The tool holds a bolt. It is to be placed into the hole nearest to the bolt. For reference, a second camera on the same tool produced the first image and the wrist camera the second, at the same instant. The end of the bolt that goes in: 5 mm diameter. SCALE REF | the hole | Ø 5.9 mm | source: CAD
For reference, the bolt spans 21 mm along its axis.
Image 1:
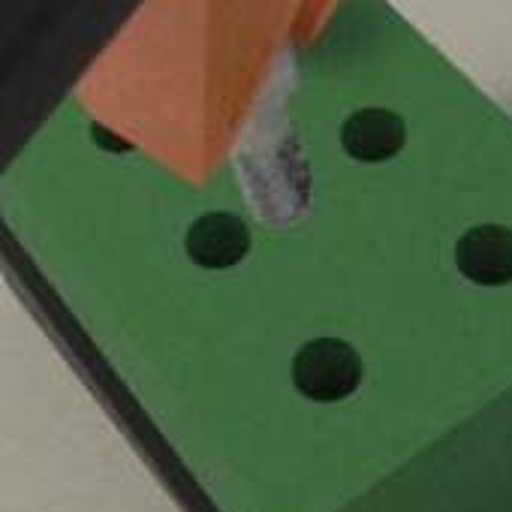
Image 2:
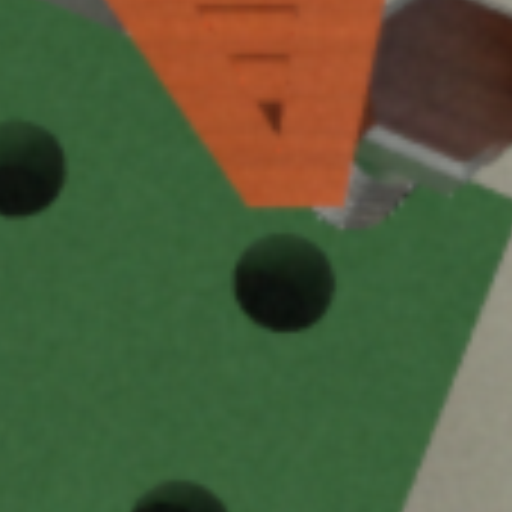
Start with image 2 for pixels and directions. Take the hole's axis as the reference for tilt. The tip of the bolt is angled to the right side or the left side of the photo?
It is angled to the left side.
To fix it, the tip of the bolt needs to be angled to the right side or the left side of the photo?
It needs to be angled to the right side.
